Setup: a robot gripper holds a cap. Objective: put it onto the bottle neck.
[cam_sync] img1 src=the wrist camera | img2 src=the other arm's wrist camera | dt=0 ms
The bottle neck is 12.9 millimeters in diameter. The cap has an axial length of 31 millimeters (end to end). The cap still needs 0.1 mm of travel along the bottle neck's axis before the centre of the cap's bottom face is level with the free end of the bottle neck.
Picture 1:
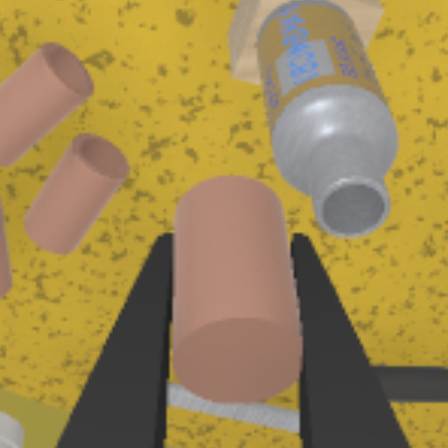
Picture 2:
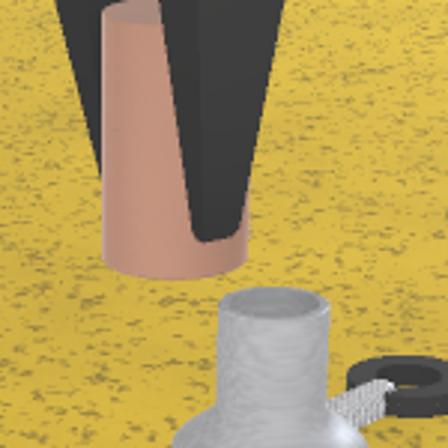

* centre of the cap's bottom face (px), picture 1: [229, 218]
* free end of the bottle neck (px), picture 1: [353, 209]
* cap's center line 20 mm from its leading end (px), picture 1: [235, 305]
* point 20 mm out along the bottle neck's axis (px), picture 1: [374, 294]
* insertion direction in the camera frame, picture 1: [-0.05, -0.70, 0.71]
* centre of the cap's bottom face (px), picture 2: [174, 258]
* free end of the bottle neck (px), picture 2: [273, 302]
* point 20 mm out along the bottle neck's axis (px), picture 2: [279, 136]
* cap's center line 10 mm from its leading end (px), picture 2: [175, 181]
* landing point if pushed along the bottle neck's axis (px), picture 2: [174, 259]
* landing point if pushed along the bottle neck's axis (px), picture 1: [229, 218]

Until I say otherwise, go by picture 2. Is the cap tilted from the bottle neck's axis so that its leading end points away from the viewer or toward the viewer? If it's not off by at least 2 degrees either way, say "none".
none

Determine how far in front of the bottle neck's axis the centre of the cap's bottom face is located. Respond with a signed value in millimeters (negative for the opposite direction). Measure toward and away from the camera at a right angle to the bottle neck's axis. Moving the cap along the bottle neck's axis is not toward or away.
-17

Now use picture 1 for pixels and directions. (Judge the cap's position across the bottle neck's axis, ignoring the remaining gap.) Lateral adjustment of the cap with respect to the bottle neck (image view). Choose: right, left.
Right
